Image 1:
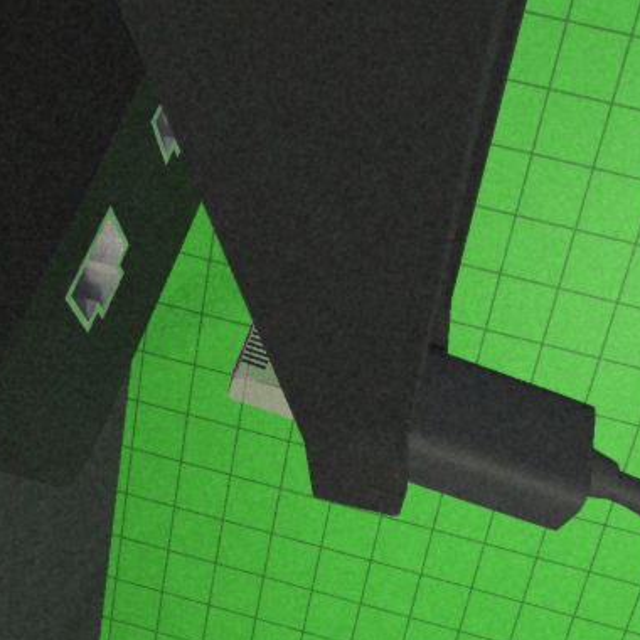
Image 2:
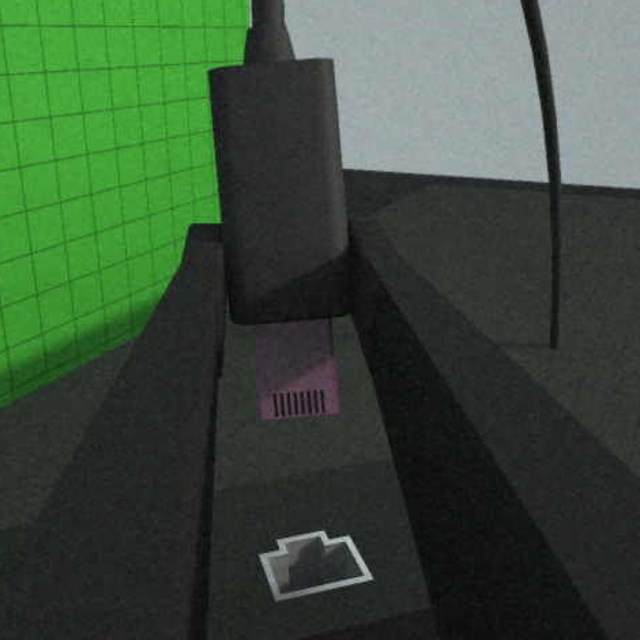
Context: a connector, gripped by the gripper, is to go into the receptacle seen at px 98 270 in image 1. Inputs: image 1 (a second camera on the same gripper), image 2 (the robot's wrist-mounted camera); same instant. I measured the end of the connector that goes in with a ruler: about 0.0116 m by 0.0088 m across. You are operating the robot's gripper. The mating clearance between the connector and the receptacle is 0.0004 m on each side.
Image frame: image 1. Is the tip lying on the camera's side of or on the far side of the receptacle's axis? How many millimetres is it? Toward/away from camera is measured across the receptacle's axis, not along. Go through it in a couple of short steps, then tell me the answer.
Image 1: tip at (242, 352), receptacle at (98, 270)
Image 2: tip at (299, 411), receptacle at (314, 566)
Let g be the gap along the axis, d the offset away from image 1's camera, and s the offset downward in image 1
s ≈ 6.0 mm
In image 1 it looks 21.0 mm out along the axis: 0.91 g + 0.42 d - 0.01 s = 21.0
In image 2 it looks -2.0 mm across the axis (right is positive): -0.67 d + 0.74 s = -2.0
Solving: g = 18.7 mm, d = 9.6 mm
Final answer: 9.6 mm to the far side

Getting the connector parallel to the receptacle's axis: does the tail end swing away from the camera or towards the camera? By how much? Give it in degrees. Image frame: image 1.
11° towards

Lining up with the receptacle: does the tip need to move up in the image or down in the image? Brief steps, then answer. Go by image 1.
Tip at (242, 352), receptacle at (98, 270)
Gap along the axis ≈ 18.7 mm
Pushed straight in, it lands at (117, 320)
Its miss has a component of 43.9 px down in the image
Scale that way ≈ 7.28 px/mm
Offset = 43.9 / 7.28 = 6.0 mm
Final answer: Up

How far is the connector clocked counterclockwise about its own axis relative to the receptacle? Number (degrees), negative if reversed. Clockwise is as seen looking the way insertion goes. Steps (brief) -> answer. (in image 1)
Across its tip, its midline runs from (229, 384) to (254, 322)
Matched to the receptacle, that would run from (228, 388) to (255, 317)
So it's rolled about 13° clockwise
Final answer: -13

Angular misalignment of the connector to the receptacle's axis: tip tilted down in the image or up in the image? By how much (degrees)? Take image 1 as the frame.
5° up

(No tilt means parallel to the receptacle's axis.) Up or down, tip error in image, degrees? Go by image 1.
Up 5°

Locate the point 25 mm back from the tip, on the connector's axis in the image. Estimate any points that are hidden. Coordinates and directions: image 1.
(407, 409)

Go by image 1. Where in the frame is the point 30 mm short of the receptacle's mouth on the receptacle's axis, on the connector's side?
(317, 325)

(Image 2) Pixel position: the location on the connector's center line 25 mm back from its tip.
(285, 248)

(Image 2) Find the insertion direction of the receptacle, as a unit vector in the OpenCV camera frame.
[0.04, 0.96, 0.28]

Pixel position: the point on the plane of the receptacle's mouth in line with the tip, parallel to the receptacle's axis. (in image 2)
(301, 515)

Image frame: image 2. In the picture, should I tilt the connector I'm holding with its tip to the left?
Yes

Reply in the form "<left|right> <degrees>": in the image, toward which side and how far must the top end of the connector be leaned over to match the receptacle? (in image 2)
right 4

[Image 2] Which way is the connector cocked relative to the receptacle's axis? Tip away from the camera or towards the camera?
Towards

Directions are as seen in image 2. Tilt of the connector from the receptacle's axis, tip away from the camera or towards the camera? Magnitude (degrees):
12° towards
